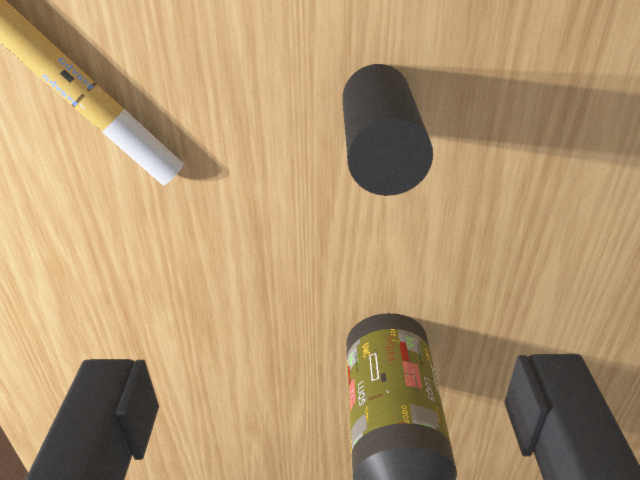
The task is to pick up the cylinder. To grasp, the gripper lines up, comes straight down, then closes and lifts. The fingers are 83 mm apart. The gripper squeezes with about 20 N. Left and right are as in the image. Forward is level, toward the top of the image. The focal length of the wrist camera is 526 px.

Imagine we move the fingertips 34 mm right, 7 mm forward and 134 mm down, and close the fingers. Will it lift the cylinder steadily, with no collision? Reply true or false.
true
